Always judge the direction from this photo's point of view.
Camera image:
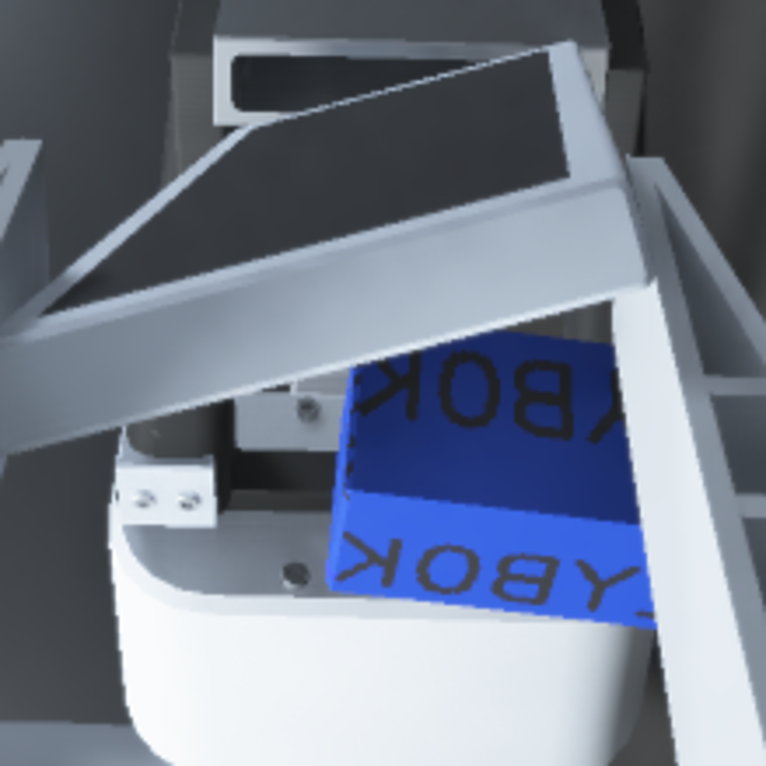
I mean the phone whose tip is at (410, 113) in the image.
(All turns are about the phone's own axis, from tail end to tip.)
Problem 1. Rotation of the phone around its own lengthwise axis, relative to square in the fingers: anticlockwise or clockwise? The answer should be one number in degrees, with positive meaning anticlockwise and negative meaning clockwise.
+17

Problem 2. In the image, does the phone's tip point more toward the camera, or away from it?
away

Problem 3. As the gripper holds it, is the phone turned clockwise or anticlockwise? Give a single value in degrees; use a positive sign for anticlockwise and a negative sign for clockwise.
+17
